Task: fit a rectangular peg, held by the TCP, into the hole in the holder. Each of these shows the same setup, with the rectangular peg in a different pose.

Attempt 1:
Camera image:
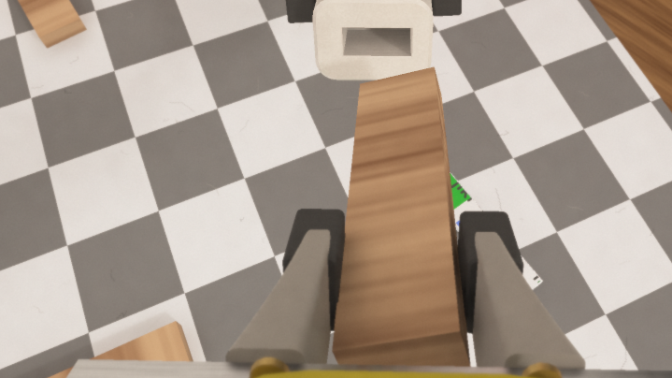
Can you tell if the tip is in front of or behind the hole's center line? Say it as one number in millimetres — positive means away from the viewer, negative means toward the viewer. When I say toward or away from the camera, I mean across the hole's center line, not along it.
2
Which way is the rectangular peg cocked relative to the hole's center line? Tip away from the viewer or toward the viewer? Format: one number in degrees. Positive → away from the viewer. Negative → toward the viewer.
0
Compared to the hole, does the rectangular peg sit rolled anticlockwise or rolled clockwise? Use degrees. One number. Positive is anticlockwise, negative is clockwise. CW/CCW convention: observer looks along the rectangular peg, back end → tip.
15
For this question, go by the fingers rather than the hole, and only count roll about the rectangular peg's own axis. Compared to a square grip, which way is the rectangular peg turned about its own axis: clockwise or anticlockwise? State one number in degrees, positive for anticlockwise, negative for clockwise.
15
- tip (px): (400, 89)

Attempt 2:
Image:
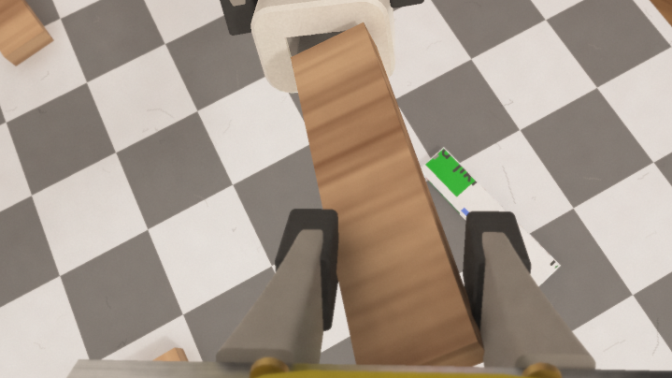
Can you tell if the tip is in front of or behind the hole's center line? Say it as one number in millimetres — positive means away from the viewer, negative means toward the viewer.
-2
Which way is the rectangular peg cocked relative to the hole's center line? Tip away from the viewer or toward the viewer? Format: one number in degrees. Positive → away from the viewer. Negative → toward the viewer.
-4
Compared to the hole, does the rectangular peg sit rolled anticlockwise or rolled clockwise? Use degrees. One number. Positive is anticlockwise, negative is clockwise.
15
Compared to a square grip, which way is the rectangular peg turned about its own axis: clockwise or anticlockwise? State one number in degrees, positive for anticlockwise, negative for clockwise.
21
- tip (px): (334, 51)

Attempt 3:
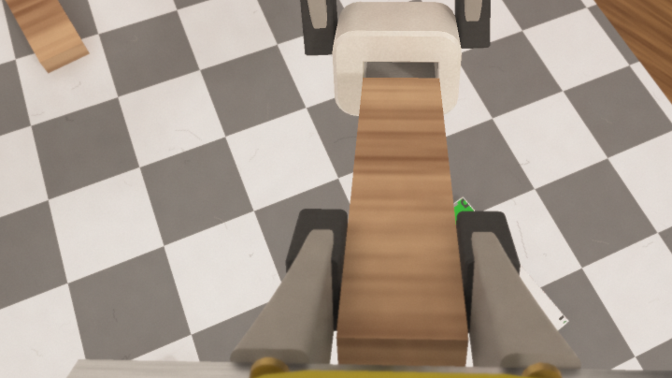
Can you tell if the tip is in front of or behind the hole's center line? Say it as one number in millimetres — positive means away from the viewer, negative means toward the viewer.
0
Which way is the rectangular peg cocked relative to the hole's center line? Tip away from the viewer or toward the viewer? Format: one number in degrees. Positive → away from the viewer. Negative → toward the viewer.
0
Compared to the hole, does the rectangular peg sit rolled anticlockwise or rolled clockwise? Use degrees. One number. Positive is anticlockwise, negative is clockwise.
0
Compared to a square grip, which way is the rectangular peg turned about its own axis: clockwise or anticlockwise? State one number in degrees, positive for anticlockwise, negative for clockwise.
0
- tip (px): (400, 92)

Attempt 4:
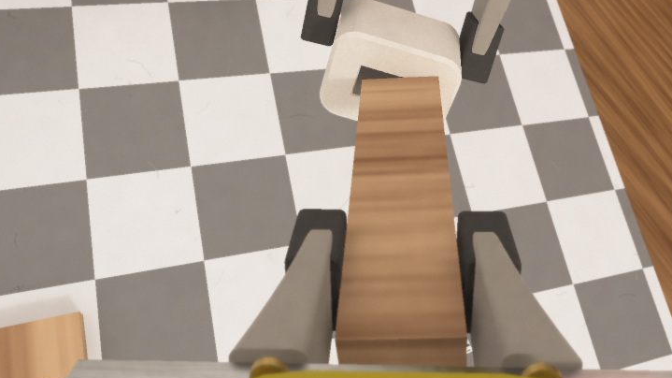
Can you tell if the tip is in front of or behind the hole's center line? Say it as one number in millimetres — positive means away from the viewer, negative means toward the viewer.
0
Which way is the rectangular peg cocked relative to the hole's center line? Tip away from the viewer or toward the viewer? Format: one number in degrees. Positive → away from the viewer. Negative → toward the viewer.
3
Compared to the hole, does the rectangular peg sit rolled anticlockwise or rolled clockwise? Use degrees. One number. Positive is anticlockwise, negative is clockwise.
20
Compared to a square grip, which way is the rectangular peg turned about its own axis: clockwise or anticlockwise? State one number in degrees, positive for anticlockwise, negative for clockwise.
3
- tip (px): (400, 92)

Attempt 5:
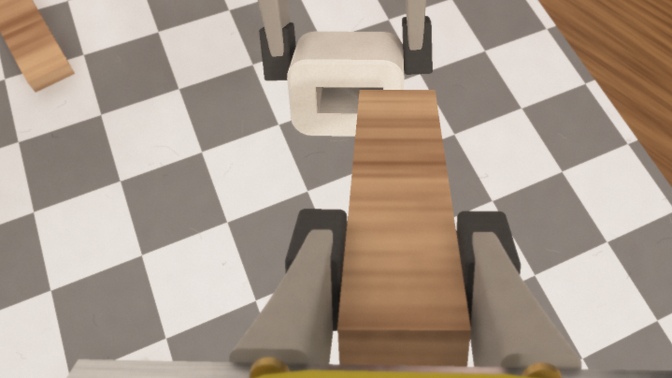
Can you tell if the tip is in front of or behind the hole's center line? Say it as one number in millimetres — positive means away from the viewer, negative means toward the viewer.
-12
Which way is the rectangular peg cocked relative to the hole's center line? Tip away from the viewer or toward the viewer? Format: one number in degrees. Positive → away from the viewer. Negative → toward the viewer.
3
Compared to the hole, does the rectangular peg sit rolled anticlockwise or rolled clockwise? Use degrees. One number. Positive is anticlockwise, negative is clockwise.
0
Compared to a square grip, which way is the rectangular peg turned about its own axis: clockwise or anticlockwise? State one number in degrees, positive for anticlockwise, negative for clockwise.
0
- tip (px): (397, 104)

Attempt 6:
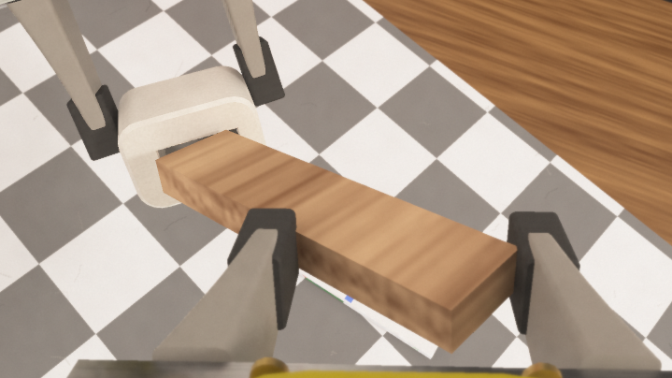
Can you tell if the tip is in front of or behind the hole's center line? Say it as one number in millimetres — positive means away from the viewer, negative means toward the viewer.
-4
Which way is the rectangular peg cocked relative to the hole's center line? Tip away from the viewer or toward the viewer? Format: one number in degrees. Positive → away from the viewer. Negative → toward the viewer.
5
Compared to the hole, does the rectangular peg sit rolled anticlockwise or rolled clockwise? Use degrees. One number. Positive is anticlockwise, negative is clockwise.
-7
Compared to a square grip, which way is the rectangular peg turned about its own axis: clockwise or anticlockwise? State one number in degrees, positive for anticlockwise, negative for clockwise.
5
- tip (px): (195, 160)

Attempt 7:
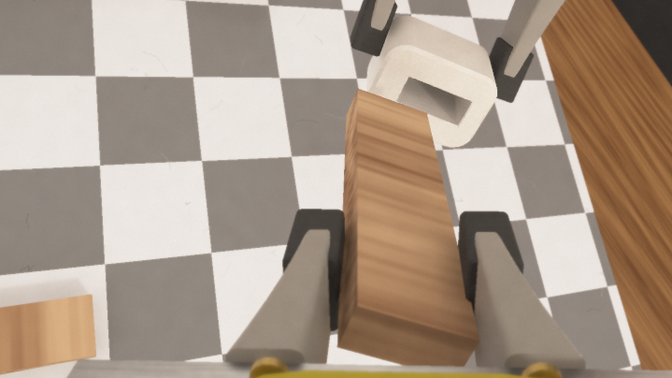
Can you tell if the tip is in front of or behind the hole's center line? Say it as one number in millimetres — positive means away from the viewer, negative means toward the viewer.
-6
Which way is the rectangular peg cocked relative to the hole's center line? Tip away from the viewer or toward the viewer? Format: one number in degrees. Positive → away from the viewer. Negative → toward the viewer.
7
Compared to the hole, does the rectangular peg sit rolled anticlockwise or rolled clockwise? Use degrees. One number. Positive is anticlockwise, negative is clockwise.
2
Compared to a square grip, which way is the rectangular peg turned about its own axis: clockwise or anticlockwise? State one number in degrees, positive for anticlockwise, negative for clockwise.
-22
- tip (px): (386, 114)

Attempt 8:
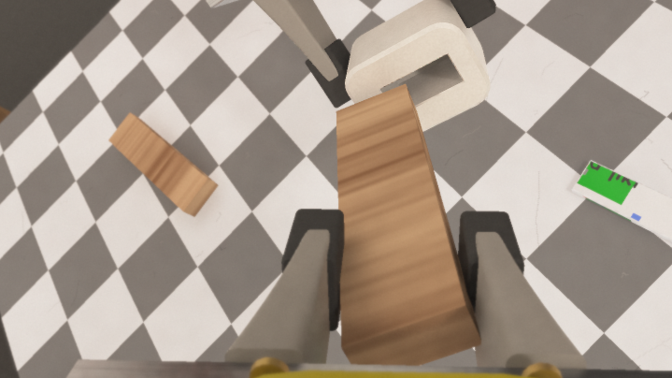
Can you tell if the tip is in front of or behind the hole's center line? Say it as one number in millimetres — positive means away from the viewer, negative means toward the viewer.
8
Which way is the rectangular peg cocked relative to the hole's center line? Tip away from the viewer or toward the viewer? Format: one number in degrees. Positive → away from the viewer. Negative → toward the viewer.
4
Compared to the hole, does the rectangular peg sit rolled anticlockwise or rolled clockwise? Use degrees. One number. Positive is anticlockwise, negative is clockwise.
-10
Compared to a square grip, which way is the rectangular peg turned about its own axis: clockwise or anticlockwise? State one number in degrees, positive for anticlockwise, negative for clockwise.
22
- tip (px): (376, 111)
